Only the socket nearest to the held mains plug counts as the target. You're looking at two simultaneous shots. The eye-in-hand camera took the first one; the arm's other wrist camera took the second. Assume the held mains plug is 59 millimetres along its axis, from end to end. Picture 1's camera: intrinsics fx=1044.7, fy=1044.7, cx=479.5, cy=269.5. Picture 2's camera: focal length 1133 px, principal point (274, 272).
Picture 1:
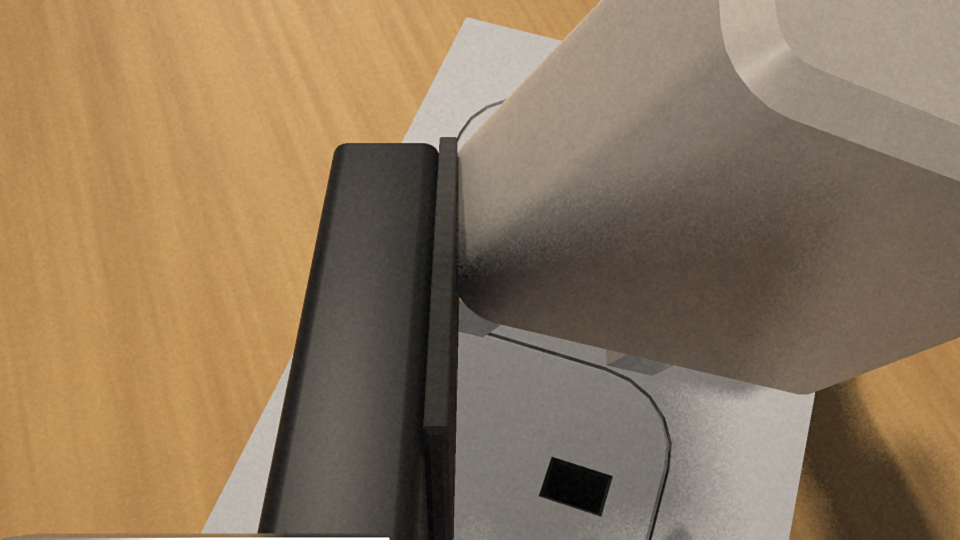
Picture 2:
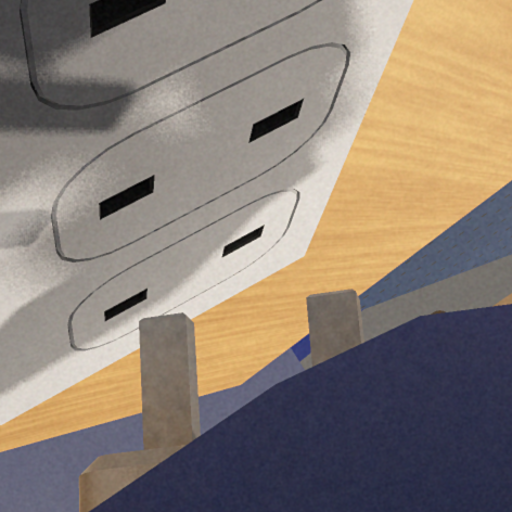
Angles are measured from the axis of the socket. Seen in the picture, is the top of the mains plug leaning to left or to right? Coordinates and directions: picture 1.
right

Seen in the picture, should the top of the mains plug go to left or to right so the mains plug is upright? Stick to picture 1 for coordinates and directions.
left

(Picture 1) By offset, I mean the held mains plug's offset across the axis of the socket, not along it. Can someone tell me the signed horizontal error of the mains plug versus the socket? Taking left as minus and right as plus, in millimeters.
+5.0 mm

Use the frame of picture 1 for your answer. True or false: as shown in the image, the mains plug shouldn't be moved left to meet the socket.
False

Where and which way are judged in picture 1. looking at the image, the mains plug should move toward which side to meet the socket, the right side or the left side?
the left side

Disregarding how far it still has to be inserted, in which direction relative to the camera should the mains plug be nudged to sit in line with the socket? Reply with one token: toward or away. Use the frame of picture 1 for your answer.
toward

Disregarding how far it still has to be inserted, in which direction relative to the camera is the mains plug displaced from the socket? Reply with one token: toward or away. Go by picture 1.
away

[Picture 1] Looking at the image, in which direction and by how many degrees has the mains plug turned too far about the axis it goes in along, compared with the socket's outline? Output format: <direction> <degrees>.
counterclockwise 19

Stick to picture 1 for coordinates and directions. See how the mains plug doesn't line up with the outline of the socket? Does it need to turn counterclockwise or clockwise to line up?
clockwise

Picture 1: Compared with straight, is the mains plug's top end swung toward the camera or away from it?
The top end is swung toward the camera.

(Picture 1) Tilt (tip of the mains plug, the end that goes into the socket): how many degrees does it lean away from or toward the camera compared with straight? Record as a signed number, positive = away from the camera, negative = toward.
7°
